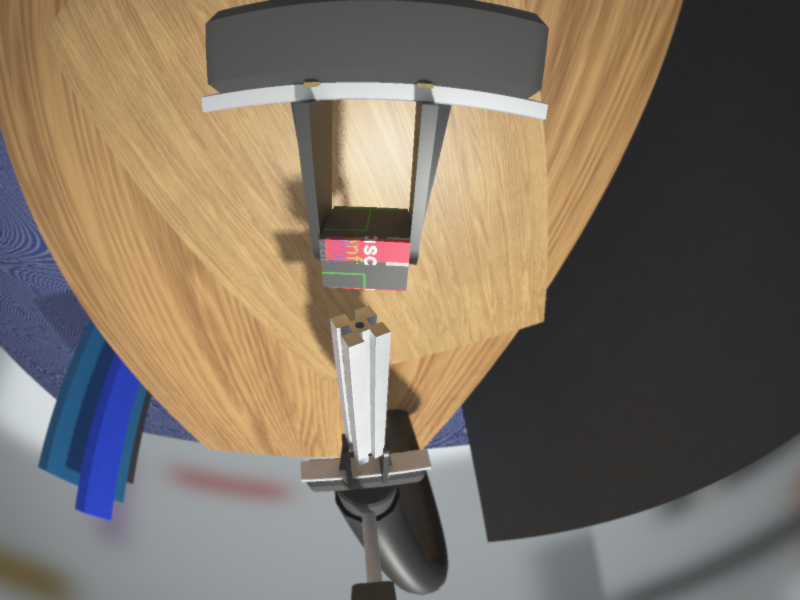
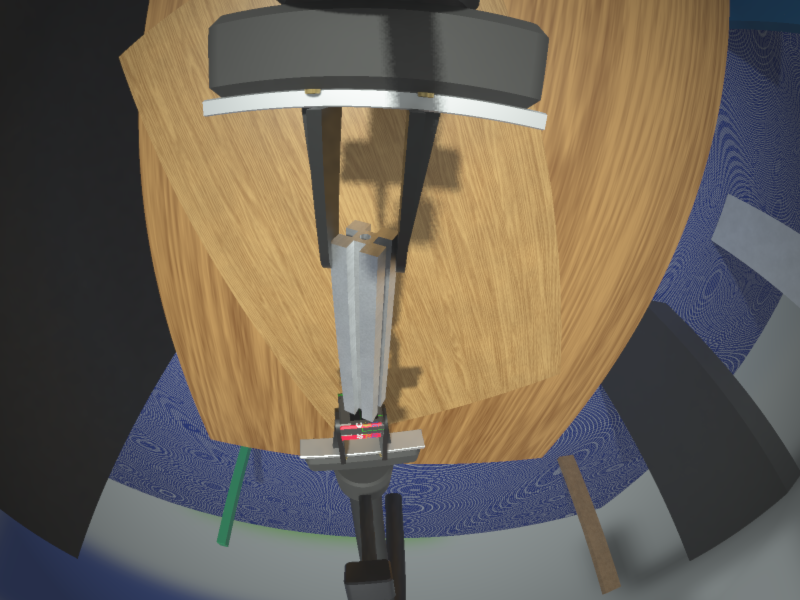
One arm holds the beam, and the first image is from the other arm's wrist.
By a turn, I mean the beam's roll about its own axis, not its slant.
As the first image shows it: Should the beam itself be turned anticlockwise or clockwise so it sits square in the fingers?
clockwise
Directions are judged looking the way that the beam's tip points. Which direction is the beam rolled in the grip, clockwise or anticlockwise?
clockwise
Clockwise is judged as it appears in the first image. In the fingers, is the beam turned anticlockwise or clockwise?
anticlockwise
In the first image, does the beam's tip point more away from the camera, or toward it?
toward
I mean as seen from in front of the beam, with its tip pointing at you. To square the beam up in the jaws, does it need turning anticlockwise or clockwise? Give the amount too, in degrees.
clockwise, 22 degrees
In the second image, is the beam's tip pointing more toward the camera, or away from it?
away
